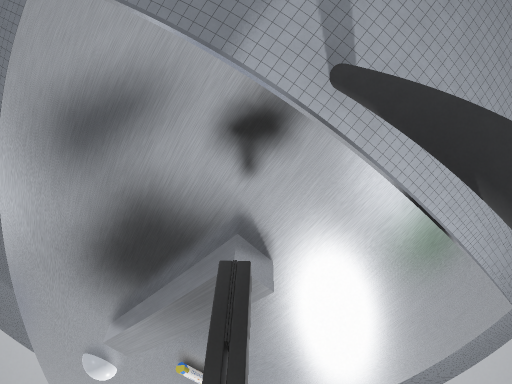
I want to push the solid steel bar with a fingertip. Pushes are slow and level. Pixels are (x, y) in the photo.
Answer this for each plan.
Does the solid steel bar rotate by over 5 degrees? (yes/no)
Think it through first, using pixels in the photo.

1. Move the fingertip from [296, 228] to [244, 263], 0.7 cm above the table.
Center of mass: [165, 316]
The line of the push goes through the center of mass.
That leaves almost no lever to turn it.
Answer: no
